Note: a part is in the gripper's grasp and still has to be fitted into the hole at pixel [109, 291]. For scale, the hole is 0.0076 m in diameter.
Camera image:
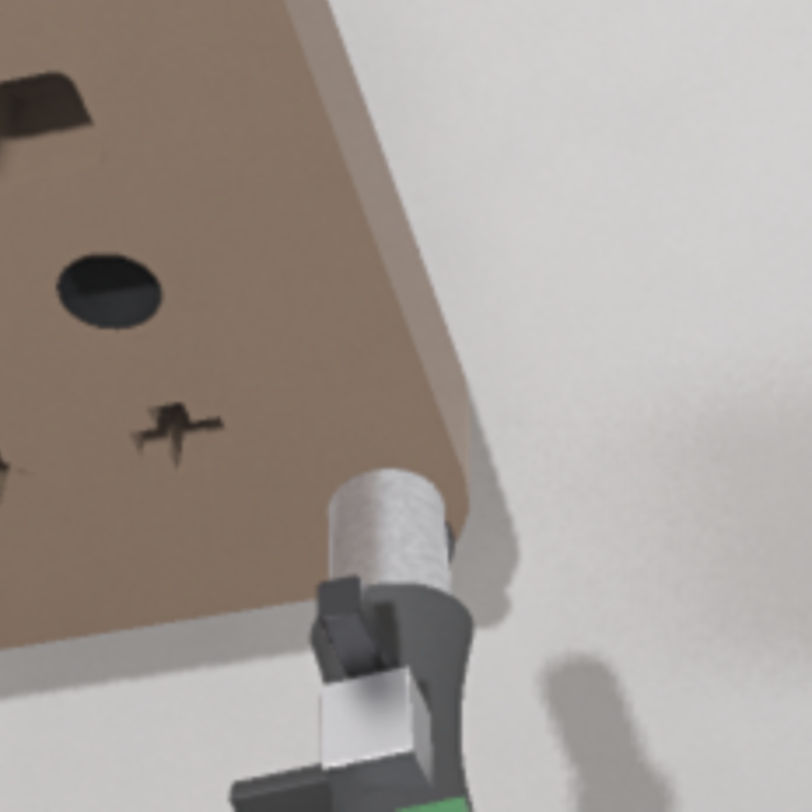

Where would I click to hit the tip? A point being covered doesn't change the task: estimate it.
(385, 505)
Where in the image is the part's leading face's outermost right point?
(442, 508)
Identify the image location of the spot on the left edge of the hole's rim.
(56, 286)
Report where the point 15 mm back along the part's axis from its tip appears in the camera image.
(397, 727)
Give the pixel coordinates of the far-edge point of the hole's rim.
(106, 329)
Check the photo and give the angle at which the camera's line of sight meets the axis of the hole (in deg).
45.0 deg
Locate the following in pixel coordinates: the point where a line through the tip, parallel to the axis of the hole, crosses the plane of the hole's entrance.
(398, 228)
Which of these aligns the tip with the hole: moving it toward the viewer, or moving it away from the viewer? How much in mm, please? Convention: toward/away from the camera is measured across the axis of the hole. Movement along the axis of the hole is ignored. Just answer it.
away, 9.2 mm
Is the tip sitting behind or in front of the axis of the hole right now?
in front
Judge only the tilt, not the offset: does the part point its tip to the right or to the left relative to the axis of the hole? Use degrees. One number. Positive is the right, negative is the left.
-4.6
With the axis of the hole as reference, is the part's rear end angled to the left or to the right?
right
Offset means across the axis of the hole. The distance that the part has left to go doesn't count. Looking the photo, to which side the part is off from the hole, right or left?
Right
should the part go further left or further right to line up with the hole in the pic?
further left
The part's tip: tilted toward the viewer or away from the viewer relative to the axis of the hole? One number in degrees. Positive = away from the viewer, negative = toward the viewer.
-0.7
